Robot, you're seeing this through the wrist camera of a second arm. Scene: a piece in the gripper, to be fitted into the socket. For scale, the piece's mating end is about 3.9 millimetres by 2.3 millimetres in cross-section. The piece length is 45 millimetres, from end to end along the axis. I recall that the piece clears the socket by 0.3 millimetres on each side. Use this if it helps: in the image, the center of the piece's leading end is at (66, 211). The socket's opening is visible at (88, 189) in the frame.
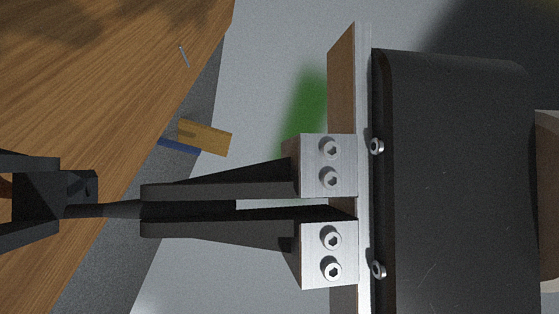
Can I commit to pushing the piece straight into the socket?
No. Swing the piece's back end 3° further from the camera, pivoting on its tip. Turn it 26° anticlockwise, as seen from its back end. Shift the piece 0.60 cm toward the top of the picture and 0.92 cm further from the camera. Then guide it straight in.
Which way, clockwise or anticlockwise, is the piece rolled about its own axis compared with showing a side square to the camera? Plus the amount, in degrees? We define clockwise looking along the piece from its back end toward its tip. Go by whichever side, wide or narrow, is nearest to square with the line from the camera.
Unclear from this view: somewhere between 39° clockwise and 8° clockwise. A closer look or another angle would help.
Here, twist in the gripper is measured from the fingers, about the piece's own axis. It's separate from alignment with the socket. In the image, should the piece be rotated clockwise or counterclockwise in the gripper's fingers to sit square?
counterclockwise
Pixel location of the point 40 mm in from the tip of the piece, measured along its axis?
(219, 205)
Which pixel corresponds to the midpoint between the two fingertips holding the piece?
(142, 208)
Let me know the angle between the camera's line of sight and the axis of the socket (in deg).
62°
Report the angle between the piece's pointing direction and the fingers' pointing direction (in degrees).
3°
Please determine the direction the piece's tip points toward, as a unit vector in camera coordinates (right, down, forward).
[-0.99, 0.01, -0.14]
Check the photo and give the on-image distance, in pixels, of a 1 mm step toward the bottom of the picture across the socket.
3.3
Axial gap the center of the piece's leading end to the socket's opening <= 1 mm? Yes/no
Yes
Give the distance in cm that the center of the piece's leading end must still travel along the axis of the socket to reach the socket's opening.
0.02 cm
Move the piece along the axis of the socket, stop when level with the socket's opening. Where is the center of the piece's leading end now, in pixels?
(65, 211)
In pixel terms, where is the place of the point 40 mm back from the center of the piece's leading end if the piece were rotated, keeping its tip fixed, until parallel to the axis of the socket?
(219, 205)
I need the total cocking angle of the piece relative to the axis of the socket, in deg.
3°
